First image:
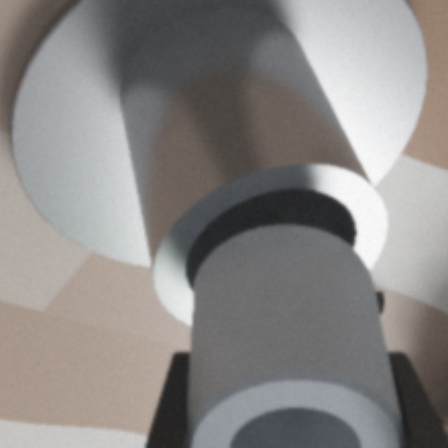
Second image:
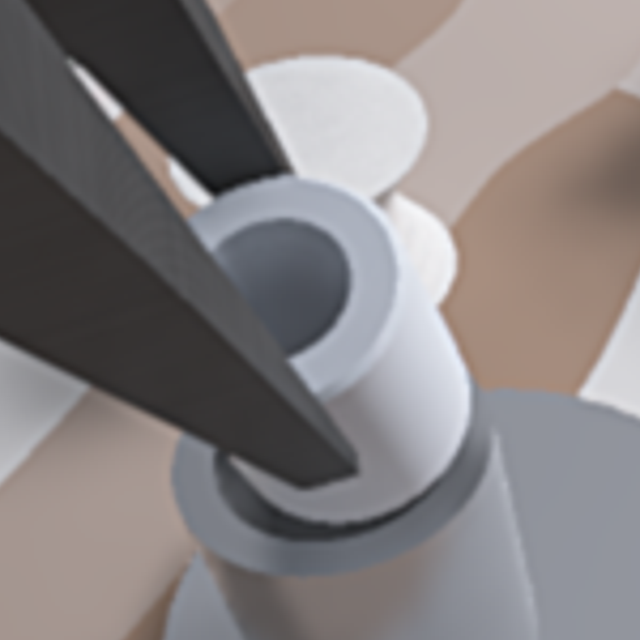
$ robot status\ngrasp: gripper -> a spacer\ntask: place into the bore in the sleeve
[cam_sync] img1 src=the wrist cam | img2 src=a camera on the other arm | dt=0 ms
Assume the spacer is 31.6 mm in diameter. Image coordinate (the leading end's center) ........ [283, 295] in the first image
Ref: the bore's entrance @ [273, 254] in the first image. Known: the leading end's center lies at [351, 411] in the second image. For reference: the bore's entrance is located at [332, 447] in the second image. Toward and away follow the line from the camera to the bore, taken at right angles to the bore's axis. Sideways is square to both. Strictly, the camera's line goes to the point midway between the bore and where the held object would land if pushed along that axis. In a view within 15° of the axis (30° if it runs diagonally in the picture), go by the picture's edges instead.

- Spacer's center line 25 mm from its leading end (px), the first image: [293, 427]
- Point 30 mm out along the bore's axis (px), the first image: [329, 415]
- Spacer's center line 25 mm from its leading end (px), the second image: [282, 308]
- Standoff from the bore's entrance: 5.8 mm
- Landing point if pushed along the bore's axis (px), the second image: [361, 440]
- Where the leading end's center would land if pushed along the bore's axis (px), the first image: [274, 268]

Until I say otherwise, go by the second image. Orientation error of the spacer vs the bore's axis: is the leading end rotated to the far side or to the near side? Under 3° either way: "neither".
Far side

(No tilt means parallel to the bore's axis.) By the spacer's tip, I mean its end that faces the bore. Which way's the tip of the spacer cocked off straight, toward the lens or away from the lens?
Away

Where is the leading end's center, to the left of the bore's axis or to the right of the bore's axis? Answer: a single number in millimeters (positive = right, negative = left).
3.8

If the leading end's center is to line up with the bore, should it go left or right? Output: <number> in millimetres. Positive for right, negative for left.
-3.8

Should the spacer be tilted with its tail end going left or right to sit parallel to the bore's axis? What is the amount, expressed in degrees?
Right, 9°

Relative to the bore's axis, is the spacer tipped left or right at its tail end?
Left

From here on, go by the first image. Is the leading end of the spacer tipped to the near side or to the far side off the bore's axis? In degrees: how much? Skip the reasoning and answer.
Far side, 10°

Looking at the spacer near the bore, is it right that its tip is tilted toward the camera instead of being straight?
No
